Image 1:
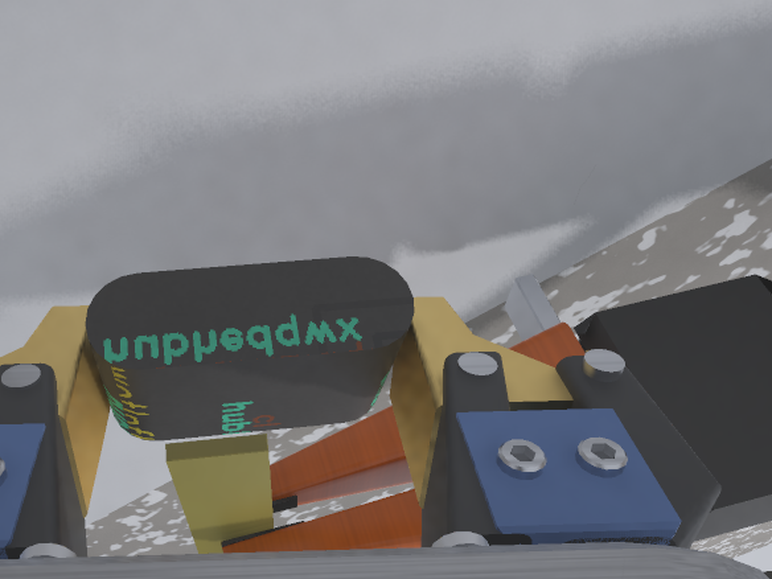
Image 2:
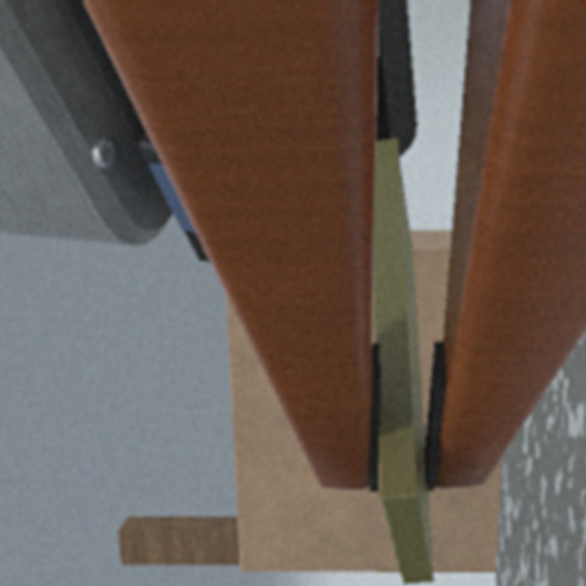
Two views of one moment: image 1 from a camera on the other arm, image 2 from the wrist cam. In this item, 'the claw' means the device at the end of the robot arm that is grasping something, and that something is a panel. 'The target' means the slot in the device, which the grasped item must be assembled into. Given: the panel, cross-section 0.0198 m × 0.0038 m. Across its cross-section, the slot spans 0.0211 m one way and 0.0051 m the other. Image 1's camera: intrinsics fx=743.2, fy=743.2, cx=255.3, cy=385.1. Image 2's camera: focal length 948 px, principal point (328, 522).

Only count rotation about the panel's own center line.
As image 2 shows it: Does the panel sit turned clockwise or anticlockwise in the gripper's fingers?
anticlockwise
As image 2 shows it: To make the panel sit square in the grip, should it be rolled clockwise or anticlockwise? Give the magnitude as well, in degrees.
clockwise, 9 deg
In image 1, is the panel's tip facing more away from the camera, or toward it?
toward
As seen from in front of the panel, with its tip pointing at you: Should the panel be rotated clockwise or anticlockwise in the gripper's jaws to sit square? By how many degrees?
anticlockwise, 9 deg
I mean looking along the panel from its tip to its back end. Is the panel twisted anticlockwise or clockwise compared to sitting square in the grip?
clockwise
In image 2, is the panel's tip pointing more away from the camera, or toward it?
away
